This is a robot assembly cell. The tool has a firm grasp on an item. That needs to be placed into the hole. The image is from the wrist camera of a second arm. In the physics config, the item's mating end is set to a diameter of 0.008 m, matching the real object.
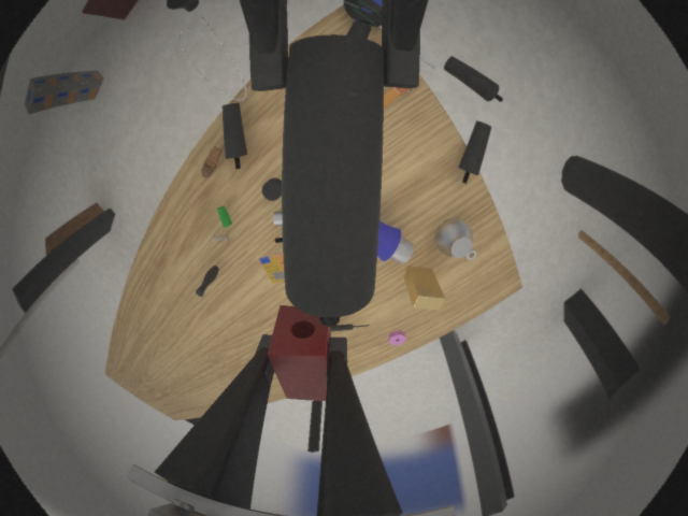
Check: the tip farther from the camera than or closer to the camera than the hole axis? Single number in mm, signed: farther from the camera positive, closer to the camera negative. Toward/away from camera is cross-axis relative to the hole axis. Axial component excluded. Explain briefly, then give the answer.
Tip at (329, 319), hole at (302, 328)
Gap along the axis ≈ 5.7 mm
Pushed straight in, it lands at (330, 329)
Its miss has a component of 3.6 px closer to the camera
Scale that way ≈ 1.88 px/mm
Offset = 3.6 / 1.88 = 1.9 mm
=> -1.9

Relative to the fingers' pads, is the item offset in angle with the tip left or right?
Left

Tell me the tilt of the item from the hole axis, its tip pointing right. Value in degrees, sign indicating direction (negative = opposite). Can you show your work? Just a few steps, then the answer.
Tip at (329, 319)
50 mm back along its center line: (331, 189)
If it were straight, that would be at (323, 189)
The difference has a component of 7.7 px right
At about 3.71 px/mm, that's 7.7 / 3.71 = 2.1 mm
Its back end leans asin(2.1 / 50) = 2° that way, so its tip points left
=> -2

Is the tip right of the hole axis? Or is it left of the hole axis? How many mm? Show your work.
Tip at (329, 319), hole at (302, 328)
Gap along the axis ≈ 5.7 mm
Pushed straight in, it lands at (330, 329)
Its miss has a component of 27.2 px right
Scale that way ≈ 2.5 px/mm
Offset = 27.2 / 2.5 = 10.9 mm
=> Right, 10.9 mm
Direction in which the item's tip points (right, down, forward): [-0.04, 0.84, 0.55]
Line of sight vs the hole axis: 41°
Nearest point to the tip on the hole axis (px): (301, 318)
